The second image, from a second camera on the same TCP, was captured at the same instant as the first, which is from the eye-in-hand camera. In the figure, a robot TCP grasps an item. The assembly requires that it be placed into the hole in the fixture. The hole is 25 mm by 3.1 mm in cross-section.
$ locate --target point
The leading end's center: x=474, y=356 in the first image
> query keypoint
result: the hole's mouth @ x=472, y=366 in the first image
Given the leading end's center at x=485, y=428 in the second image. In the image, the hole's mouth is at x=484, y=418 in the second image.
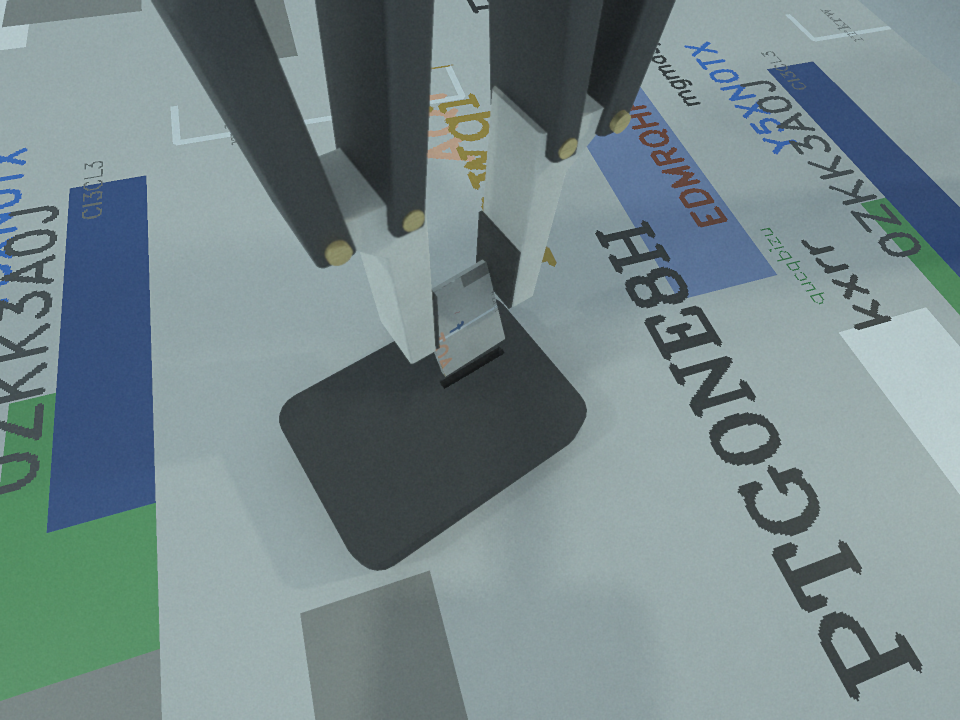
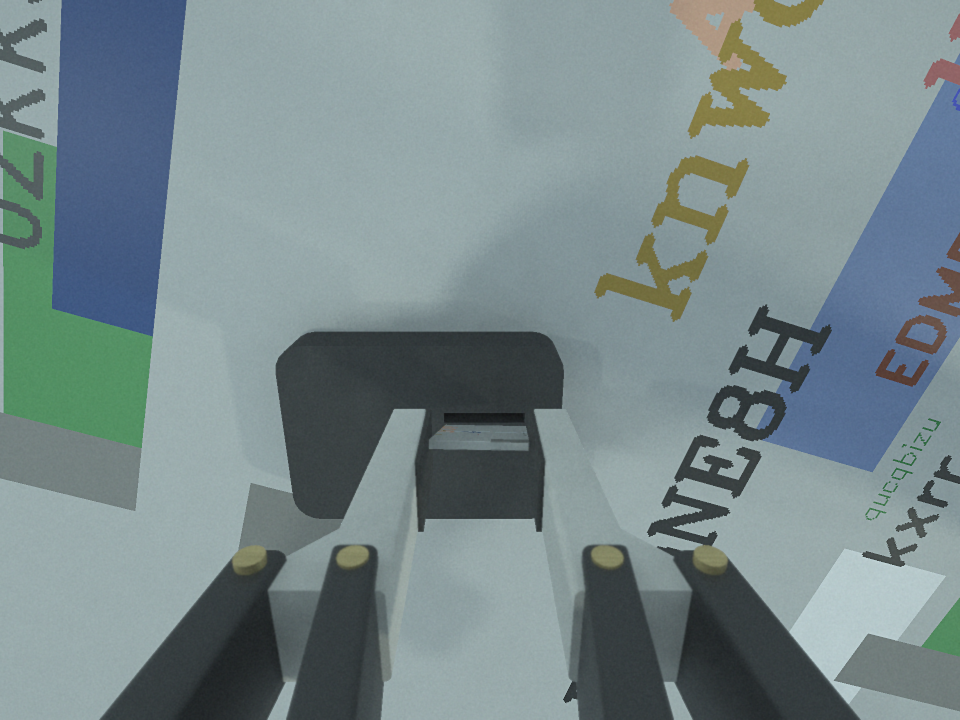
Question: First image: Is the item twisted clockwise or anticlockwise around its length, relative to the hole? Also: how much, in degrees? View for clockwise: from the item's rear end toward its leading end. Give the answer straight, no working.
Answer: 0.0°
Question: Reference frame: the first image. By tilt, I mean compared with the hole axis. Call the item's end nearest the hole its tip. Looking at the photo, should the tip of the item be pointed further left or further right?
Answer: It should be pointed further left.
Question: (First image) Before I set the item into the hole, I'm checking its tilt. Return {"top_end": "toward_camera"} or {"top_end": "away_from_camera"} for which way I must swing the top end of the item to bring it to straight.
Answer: {"top_end": "toward_camera"}
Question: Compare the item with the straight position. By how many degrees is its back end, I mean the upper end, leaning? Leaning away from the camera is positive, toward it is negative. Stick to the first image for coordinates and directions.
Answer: +14.0°
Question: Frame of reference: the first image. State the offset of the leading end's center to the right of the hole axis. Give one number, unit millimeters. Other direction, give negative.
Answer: 0.3
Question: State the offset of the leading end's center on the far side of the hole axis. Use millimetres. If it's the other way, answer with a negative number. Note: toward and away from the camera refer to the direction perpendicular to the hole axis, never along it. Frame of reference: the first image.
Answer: 0.2
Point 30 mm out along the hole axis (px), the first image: x=476, y=318
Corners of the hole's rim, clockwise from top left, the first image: x=439, y=381, x=499, y=346, x=504, y=352, x=444, y=388
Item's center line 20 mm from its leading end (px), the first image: x=460, y=311
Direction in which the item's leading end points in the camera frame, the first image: [0.21, 0.67, 0.71]
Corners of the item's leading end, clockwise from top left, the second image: x=445, y=424, x=525, y=426, x=525, y=433, x=445, y=431
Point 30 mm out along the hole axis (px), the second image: x=484, y=469
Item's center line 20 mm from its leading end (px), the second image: x=481, y=438
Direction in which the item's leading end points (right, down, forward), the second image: [0.06, 0.01, 1.00]
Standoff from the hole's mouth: 7.3 mm
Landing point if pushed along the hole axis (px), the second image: x=485, y=418
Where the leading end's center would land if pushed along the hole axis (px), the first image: x=473, y=366
